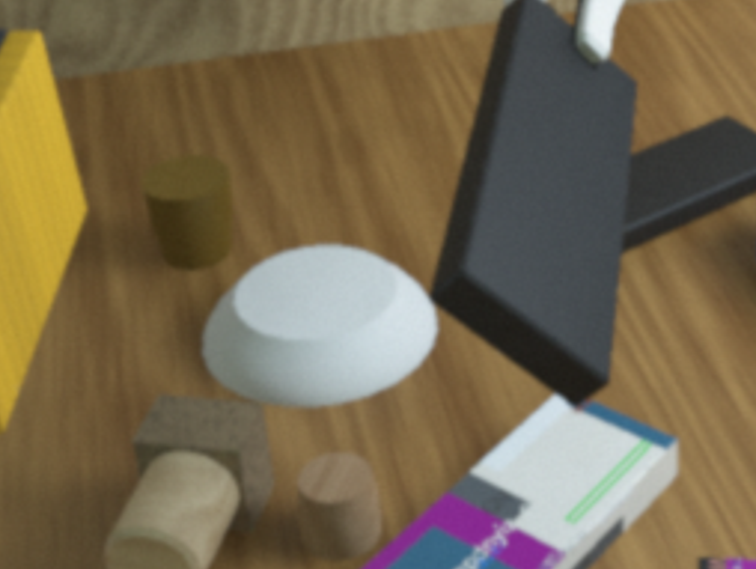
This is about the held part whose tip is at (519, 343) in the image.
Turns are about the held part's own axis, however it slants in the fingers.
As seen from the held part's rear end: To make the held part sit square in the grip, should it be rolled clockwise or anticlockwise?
Anticlockwise

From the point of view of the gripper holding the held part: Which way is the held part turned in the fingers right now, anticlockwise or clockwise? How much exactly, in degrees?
6 degrees clockwise

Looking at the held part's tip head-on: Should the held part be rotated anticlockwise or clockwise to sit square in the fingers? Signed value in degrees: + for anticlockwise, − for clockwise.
-6

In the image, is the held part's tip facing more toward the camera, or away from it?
Toward
